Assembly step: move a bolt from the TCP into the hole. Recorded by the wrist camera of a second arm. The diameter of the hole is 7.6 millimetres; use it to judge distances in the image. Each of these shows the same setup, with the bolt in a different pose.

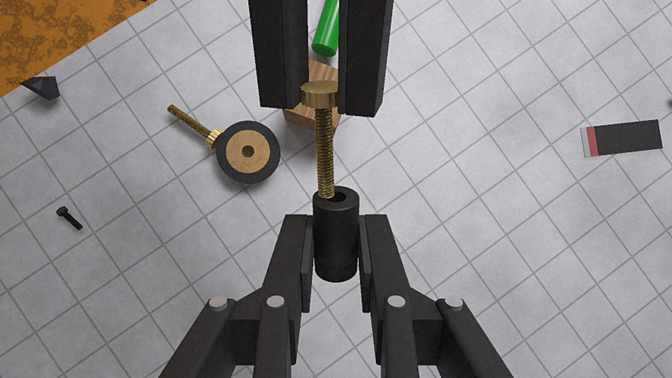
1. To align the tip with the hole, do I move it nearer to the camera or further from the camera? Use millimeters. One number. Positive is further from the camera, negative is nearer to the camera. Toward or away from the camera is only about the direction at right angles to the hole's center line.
-1.1

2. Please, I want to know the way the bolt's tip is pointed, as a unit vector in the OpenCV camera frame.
[0.02, 0.87, 0.50]

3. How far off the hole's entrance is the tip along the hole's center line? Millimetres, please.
0.2 mm

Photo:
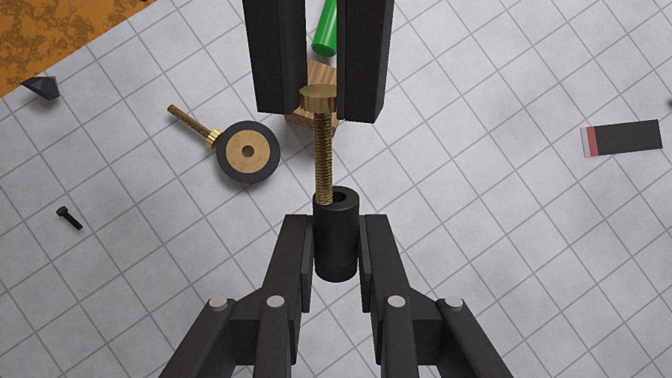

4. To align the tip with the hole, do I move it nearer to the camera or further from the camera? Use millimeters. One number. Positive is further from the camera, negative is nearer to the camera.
3.5

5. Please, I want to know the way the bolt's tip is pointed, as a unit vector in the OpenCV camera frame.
[0.00, 0.86, 0.50]

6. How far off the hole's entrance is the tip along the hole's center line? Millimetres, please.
0.4 mm
